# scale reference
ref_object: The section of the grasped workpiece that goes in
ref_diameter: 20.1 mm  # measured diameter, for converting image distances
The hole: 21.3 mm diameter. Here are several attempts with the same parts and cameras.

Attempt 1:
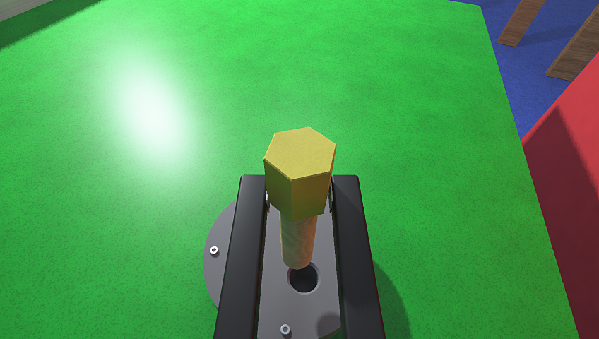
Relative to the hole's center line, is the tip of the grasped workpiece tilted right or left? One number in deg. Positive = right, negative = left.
2

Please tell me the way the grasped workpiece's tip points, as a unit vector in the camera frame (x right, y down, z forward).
[-0.02, 0.63, 0.77]

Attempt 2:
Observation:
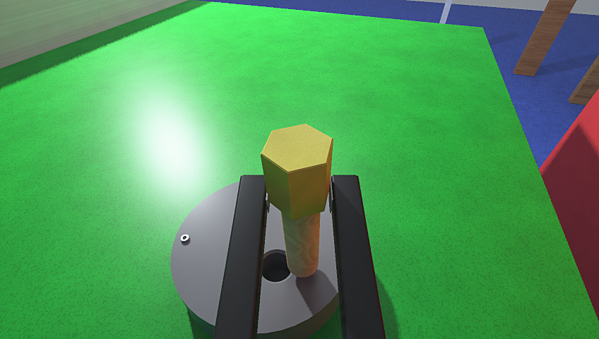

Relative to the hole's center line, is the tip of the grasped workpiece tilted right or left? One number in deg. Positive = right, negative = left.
2

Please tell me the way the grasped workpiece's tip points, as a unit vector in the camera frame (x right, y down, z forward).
[0.03, 0.69, 0.72]

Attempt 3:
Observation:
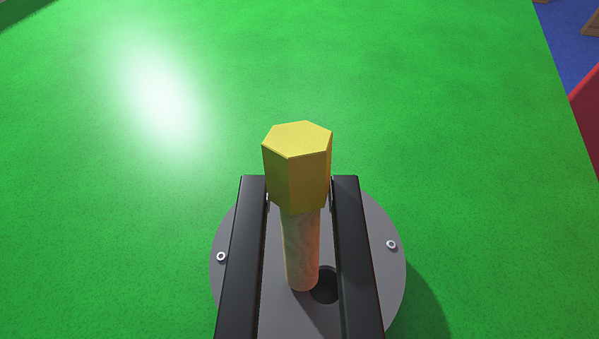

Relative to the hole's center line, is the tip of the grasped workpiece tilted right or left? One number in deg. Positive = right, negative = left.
4

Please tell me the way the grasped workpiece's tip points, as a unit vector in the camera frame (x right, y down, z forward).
[0.02, 0.79, 0.61]

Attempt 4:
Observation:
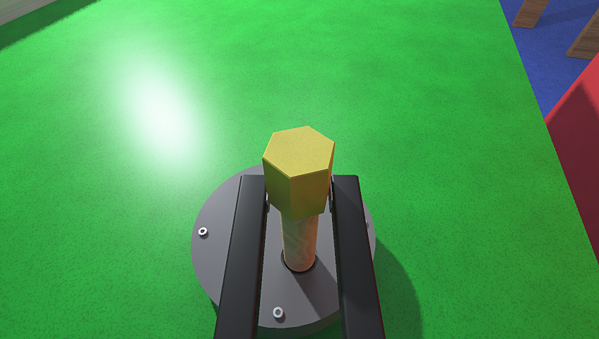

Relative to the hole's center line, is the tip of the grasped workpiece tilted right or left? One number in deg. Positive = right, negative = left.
0

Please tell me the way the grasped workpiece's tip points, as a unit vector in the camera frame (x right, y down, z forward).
[0.00, 0.65, 0.76]

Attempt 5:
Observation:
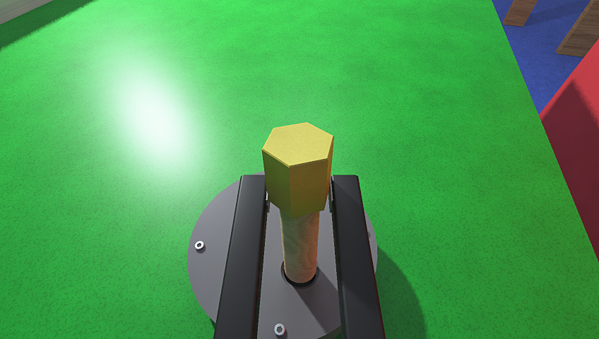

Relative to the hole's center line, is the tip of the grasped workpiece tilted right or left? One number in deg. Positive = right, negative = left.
0

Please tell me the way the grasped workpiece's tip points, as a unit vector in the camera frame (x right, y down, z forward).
[0.01, 0.73, 0.68]
